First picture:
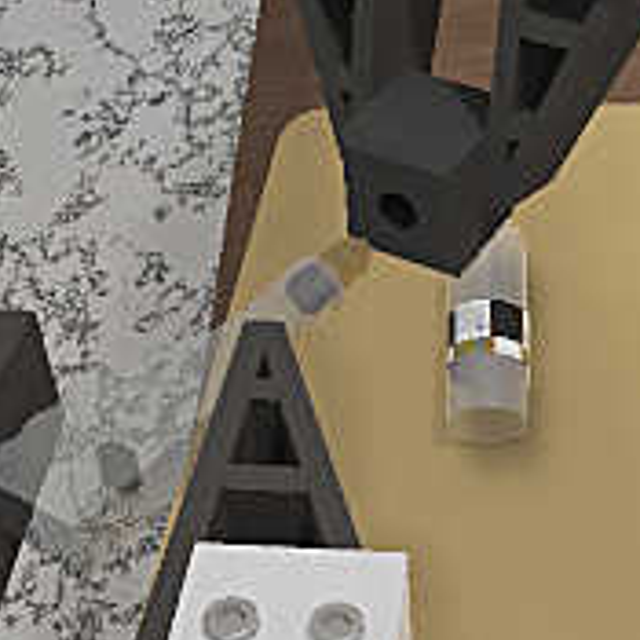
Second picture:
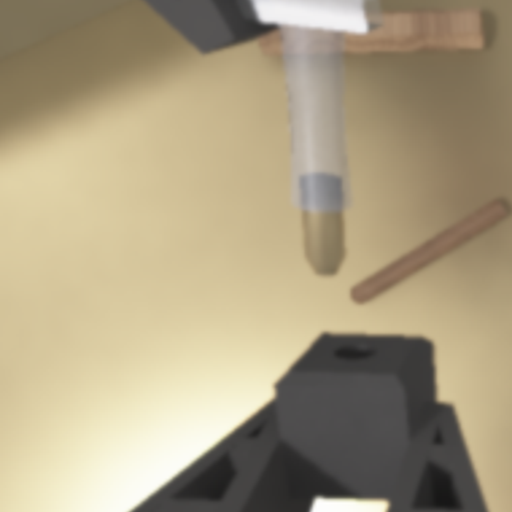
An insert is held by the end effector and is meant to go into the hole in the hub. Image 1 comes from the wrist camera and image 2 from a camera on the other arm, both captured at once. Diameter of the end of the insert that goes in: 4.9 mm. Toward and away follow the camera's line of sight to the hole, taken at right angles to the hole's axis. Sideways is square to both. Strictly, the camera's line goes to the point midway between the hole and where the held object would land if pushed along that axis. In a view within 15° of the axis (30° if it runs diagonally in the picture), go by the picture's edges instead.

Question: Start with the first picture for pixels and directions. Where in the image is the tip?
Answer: (361, 247)
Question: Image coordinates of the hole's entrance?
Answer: (397, 211)
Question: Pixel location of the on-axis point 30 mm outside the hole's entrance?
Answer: (267, 351)
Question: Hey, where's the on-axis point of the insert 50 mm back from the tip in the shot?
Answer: (63, 495)
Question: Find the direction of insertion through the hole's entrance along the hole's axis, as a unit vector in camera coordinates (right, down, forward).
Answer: [0.46, -0.63, 0.62]
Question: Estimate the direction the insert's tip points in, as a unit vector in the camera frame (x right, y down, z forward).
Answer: [0.53, -0.56, 0.63]
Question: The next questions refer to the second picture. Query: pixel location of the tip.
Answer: (326, 272)
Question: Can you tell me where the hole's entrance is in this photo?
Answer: (355, 352)
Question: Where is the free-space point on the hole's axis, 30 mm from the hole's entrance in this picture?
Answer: (329, 113)
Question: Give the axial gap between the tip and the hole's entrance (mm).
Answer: 11.5 mm
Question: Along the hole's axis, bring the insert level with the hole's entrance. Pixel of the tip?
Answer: (336, 358)
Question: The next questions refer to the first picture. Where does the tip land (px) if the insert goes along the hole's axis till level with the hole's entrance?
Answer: (408, 197)
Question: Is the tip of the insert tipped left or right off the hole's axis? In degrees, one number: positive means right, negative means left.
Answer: 5
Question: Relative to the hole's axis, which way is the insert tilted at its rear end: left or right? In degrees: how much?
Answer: Left, 5°
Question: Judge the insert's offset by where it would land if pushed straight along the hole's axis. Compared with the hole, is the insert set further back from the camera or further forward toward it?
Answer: Further forward
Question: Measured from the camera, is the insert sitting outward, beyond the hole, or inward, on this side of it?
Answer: Inward
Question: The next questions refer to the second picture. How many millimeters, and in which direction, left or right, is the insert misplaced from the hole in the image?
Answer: 2.5 mm, left
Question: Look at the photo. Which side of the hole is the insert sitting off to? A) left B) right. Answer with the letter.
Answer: A
